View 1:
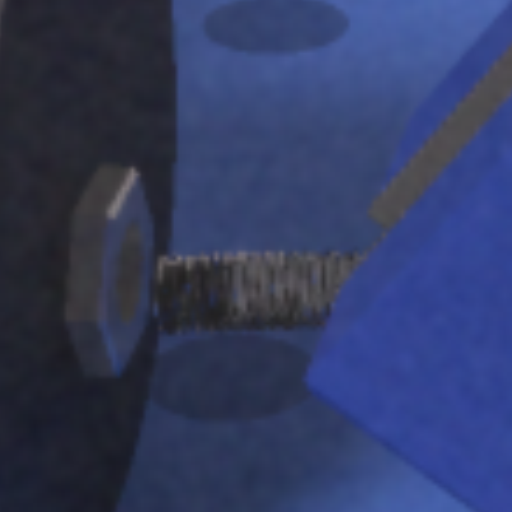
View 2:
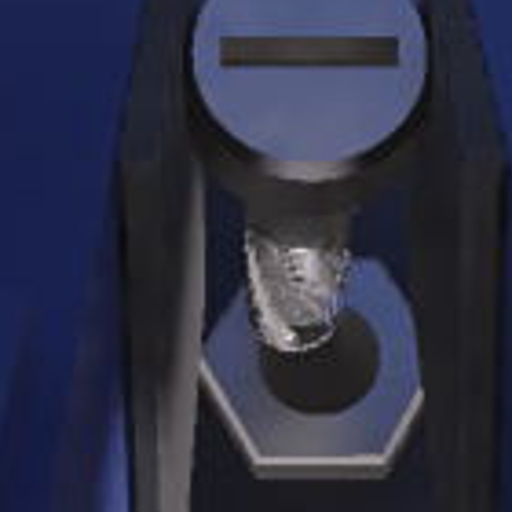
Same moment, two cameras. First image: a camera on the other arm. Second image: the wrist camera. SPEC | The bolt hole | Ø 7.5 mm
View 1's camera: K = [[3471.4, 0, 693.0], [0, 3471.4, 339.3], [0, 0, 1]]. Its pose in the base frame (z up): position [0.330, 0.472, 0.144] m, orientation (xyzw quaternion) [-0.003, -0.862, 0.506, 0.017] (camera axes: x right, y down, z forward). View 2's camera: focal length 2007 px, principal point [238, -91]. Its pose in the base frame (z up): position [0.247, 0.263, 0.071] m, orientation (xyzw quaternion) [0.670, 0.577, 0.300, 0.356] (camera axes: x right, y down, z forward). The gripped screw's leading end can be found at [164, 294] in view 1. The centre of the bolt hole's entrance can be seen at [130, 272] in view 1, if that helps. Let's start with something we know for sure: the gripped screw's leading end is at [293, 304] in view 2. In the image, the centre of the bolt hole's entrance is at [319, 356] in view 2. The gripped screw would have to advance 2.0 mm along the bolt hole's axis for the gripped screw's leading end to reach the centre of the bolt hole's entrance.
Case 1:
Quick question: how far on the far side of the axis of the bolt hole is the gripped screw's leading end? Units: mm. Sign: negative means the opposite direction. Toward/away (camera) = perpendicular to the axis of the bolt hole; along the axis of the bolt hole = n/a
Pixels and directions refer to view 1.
2.5

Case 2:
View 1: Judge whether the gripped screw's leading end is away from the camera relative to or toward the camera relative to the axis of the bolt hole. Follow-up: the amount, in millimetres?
Away, 2.5 mm

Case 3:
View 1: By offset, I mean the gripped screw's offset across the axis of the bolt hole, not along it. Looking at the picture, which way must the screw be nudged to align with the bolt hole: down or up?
Up

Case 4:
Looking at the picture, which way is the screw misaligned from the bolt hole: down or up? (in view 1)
Down

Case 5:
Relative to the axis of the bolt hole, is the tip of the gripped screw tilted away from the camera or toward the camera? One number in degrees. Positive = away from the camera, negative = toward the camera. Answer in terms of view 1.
4.6
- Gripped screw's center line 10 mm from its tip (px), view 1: [296, 290]
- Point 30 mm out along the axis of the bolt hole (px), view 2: [322, 119]
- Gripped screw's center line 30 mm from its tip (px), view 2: [305, 125]
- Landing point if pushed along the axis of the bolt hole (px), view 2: [294, 318]
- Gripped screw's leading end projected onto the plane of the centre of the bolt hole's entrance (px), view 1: [137, 292]

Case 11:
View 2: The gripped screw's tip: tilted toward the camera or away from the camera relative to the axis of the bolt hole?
Away

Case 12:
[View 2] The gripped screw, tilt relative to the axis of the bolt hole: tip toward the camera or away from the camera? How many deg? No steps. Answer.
Away, 7.2 degrees
